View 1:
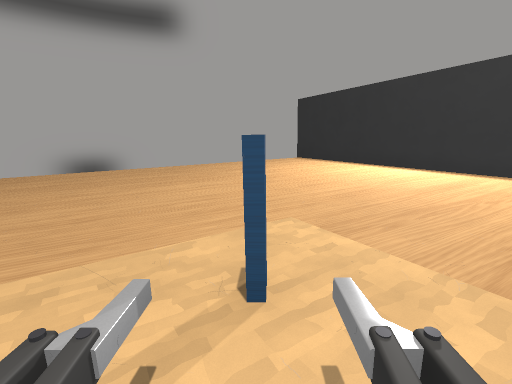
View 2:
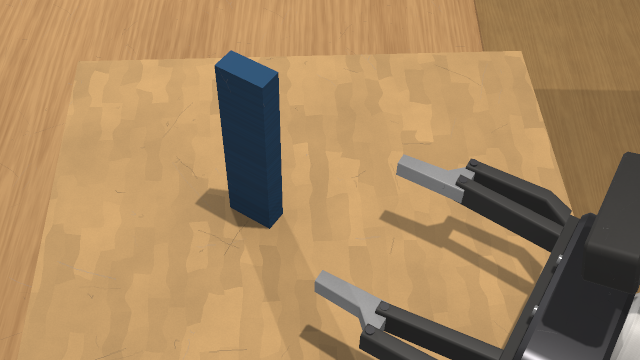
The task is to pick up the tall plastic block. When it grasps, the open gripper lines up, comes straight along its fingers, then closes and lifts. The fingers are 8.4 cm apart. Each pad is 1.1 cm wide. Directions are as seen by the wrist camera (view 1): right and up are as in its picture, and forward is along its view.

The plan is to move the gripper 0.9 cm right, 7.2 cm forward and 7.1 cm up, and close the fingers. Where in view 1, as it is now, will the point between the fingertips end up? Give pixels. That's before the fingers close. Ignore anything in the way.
(259, 156)

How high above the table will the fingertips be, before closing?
10.3 cm

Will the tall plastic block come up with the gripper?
Yes

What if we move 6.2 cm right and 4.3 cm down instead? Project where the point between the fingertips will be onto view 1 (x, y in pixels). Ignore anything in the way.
(374, 382)

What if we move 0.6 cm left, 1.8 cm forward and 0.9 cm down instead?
(232, 293)

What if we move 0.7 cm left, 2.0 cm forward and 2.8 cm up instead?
(230, 222)

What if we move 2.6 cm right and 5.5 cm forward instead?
(285, 258)
